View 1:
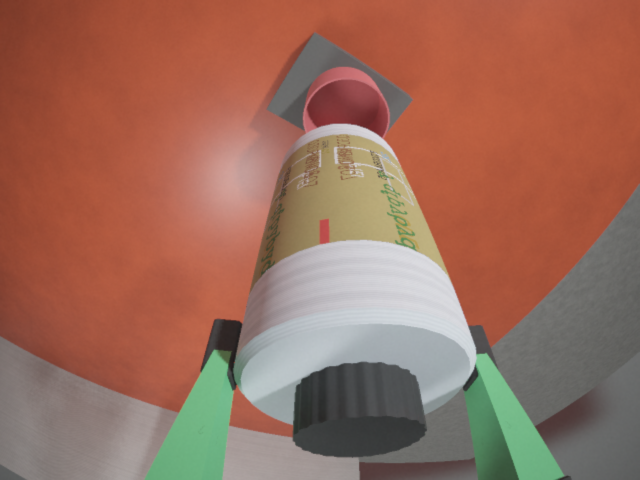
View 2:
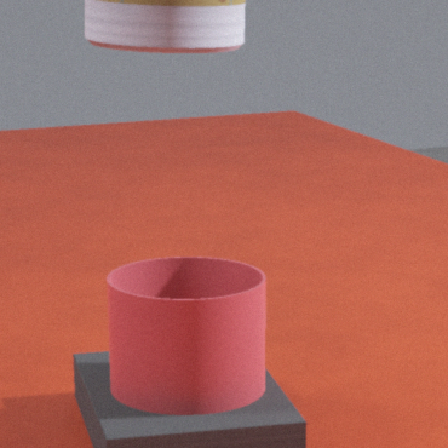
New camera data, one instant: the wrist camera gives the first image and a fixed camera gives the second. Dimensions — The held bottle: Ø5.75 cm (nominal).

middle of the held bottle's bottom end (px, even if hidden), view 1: (339, 180)
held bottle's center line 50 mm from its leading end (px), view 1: (345, 245)
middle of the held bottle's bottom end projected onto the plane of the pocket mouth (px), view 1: (335, 121)
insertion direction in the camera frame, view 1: [0.00, -0.60, 0.80]
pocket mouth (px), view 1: (346, 119)
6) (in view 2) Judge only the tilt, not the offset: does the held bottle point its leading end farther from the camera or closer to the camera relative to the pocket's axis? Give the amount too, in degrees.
closer, 1.0°
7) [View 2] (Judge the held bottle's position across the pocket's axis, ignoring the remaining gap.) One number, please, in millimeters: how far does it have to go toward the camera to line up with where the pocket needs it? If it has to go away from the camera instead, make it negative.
+4 mm
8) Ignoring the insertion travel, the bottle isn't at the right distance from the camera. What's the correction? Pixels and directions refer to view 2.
Bring it closer to the camera.
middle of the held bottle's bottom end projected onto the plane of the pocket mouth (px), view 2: (169, 274)
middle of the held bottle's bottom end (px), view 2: (164, 44)
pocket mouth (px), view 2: (186, 277)
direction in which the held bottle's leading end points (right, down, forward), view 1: [-0.01, -0.58, 0.82]
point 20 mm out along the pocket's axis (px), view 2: (185, 226)
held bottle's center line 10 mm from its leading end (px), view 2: (165, 16)
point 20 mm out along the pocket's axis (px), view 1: (348, 129)
